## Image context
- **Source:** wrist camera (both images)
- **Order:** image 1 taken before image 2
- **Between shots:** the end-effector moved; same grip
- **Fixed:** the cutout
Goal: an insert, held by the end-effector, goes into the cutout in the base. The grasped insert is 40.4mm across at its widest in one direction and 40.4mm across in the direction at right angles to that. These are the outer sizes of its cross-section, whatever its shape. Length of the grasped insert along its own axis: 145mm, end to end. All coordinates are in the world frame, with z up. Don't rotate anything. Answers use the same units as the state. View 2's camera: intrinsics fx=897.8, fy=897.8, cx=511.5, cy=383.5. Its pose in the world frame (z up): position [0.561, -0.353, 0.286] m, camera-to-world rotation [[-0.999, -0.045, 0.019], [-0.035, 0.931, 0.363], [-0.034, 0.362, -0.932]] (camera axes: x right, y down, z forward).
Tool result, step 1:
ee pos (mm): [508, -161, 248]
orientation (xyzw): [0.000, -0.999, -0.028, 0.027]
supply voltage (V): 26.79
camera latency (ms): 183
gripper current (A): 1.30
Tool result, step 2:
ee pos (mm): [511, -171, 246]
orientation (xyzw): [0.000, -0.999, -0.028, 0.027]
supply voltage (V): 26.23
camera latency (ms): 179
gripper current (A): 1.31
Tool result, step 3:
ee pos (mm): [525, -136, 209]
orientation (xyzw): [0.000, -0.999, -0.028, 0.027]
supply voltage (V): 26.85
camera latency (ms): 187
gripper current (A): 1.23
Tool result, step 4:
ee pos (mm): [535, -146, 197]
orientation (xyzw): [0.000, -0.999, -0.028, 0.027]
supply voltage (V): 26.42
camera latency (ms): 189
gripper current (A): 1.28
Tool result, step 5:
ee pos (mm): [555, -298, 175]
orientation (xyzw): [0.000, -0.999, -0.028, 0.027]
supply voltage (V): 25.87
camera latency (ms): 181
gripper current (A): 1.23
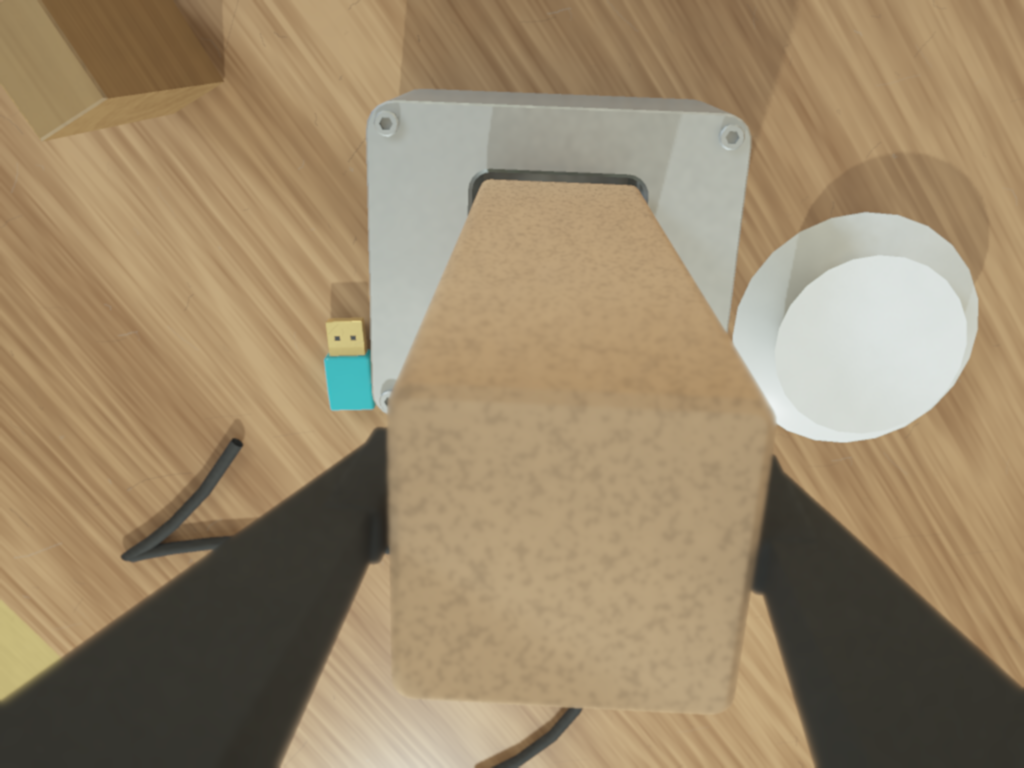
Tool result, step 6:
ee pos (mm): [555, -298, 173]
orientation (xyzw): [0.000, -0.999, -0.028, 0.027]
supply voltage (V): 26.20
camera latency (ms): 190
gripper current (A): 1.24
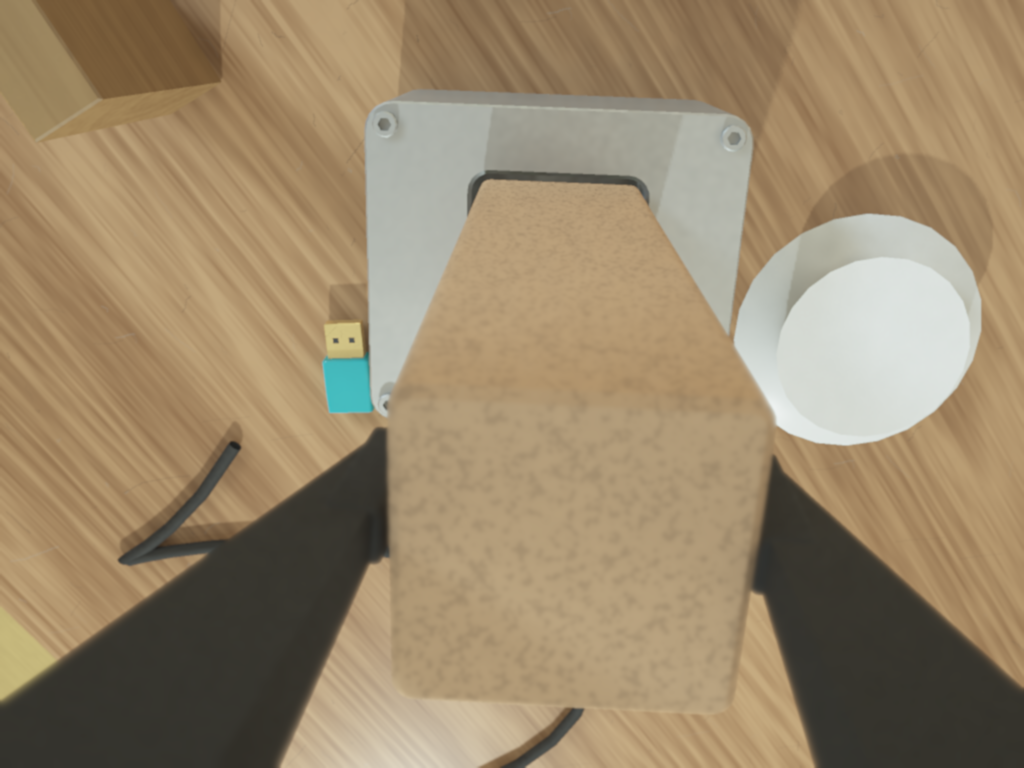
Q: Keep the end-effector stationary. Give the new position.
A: [555, -298, 173]

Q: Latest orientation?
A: [0.000, -0.999, -0.028, 0.027]

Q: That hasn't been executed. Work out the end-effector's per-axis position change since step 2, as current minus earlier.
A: [44, -127, -73]
